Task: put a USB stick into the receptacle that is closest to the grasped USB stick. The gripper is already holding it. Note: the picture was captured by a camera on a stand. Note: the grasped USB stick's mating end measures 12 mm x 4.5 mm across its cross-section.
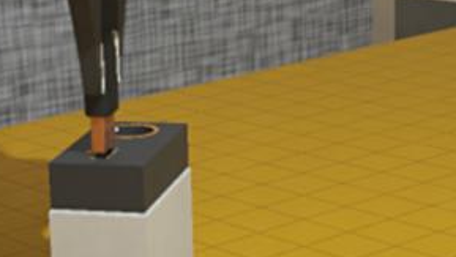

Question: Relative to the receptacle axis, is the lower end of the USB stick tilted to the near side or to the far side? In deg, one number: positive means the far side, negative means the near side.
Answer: 0
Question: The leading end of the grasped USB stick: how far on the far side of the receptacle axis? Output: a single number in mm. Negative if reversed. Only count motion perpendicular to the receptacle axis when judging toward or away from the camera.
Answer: 0.0
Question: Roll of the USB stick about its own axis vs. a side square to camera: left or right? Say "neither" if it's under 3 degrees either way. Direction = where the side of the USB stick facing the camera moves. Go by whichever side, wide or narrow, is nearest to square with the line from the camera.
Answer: Left
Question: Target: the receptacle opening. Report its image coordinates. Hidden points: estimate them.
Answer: (104, 153)
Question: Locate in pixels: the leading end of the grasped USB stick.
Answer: (103, 148)
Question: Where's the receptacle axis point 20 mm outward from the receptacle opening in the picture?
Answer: (101, 93)
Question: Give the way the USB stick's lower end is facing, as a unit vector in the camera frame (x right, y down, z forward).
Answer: [0.05, 0.95, 0.31]
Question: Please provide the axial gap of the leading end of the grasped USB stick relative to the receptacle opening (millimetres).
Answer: 1.8 mm
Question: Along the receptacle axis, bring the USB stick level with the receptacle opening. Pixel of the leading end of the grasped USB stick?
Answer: (104, 153)
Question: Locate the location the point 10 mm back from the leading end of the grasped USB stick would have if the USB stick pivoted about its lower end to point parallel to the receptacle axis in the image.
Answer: (102, 118)
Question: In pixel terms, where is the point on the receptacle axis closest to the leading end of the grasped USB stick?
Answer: (104, 148)
